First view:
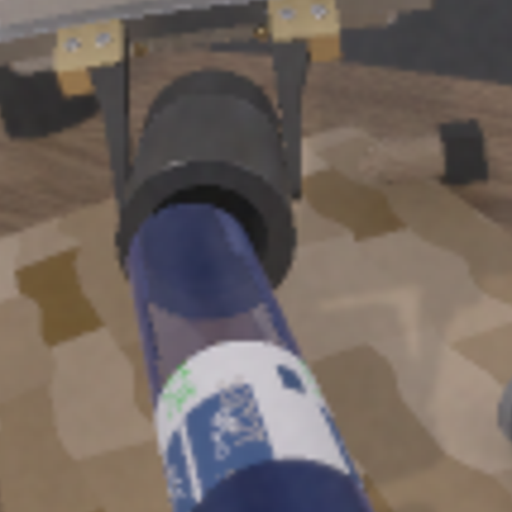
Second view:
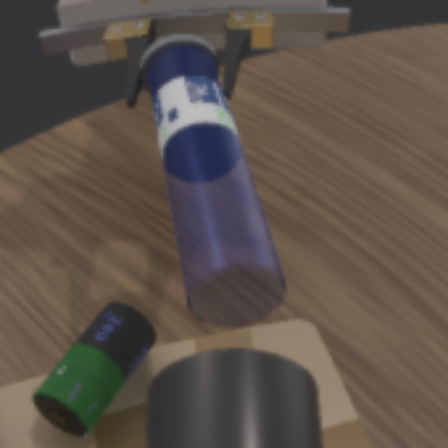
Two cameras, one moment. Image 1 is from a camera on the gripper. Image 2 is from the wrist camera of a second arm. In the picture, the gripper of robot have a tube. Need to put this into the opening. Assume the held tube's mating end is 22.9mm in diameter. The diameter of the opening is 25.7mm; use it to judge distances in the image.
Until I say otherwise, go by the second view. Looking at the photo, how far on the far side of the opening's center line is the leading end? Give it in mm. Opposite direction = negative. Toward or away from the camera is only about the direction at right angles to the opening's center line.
-6
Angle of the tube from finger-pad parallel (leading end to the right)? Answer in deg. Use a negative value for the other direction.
11
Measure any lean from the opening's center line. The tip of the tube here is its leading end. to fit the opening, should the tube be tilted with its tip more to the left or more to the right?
left
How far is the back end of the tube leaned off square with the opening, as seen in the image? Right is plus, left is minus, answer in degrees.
-9°
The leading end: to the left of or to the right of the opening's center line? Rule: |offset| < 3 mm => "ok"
ok
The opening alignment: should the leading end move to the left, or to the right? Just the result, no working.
left
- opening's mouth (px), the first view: (205, 242)
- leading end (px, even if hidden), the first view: (188, 258)
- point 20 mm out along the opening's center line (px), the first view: (203, 281)
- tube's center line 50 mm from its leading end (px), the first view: (229, 384)
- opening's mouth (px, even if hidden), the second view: (232, 395)
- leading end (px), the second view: (238, 300)
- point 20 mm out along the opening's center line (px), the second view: (230, 323)
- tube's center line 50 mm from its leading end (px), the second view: (206, 171)
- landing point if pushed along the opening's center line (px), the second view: (240, 381)
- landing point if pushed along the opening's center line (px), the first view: (192, 217)
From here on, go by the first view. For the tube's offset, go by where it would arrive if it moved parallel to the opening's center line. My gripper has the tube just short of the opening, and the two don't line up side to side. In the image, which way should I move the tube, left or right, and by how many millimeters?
Right, 3 mm
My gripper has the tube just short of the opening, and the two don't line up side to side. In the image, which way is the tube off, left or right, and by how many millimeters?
Left, 3 mm
